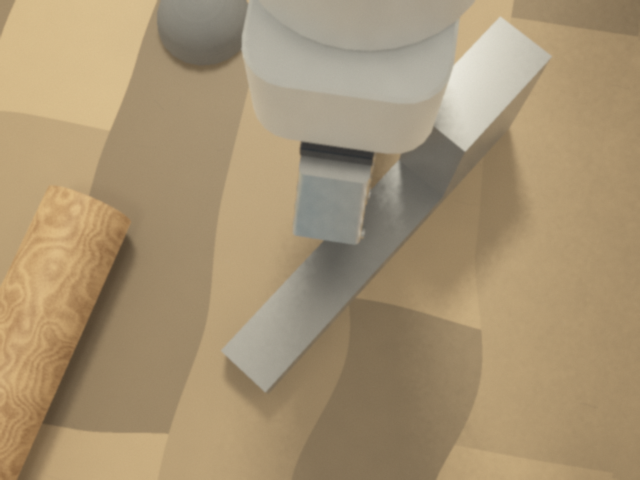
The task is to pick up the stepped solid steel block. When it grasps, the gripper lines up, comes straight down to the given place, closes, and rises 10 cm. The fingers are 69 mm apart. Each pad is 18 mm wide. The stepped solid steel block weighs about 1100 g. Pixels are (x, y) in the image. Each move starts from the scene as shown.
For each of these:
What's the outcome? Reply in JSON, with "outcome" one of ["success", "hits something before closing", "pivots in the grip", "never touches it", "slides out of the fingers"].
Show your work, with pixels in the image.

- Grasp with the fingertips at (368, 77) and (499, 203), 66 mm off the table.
Way in: clear.
The fingers overlap it by 3 mm from their tips.
Width at the pads: 25 mm
Once gripped, the pads press on it head-on.
Weight: about 1100 g
Center of mass: (422, 171), 4 mm horizontally from the middle of where it's gripped
The pads can hold that.
Answer: {"outcome": "success"}

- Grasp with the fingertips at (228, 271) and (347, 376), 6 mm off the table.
Way in: clear.
The fingers overlap it by 10 mm from their tips.
Width at the pads: 25 mm
Once gripped, the pads press on it head-on.
Weight: about 1100 g
Center of mass: (422, 171), 85 mm horizontally from the middle of where it's gripped
That's more twist than the pads can resist.
Answer: {"outcome": "pivots in the grip"}
